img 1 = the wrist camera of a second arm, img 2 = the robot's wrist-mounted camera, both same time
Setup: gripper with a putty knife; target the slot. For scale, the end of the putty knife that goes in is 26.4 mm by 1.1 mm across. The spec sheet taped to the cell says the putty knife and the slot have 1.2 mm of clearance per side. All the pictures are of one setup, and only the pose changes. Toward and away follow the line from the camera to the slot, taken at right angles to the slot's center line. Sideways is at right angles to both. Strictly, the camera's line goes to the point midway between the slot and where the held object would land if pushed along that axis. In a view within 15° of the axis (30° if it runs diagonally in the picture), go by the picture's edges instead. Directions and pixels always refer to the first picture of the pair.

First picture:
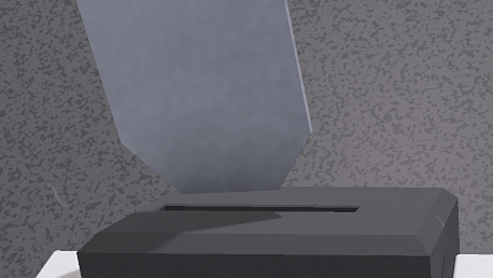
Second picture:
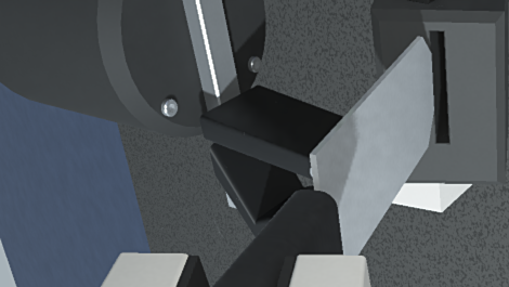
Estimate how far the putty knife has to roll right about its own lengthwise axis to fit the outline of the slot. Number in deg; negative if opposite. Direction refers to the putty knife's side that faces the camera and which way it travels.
0.0
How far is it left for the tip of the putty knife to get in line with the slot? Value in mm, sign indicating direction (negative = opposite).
-3.4
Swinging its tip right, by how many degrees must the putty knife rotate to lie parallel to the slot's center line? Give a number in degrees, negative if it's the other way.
-6.1
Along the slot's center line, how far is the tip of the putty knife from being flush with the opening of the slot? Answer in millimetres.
2.8 mm

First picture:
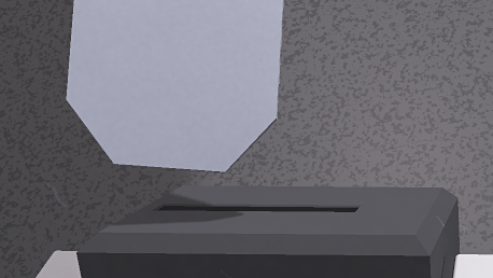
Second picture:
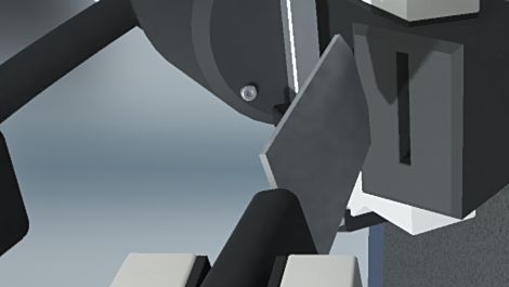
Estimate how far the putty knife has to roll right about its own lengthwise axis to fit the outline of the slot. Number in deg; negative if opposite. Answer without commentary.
-12.5
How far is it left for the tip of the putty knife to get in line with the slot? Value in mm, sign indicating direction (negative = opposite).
-10.6
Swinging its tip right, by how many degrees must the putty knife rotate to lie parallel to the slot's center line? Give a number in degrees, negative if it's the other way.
10.6
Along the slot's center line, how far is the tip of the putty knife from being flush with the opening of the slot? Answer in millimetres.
7.3 mm

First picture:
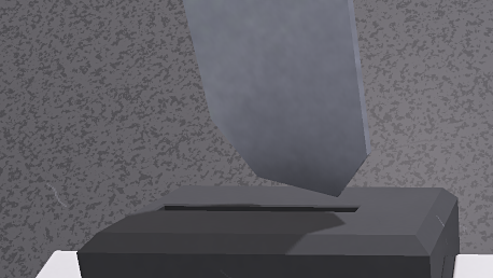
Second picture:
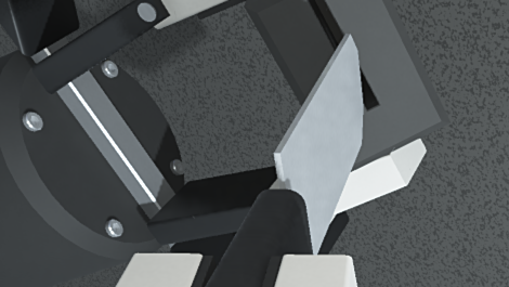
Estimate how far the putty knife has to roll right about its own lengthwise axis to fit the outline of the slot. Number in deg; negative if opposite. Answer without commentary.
23.0
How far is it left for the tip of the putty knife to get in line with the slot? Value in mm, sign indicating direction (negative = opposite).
5.9
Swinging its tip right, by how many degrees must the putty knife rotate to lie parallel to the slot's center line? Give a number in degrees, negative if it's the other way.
-4.3
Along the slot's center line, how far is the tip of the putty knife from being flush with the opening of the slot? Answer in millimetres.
3.2 mm
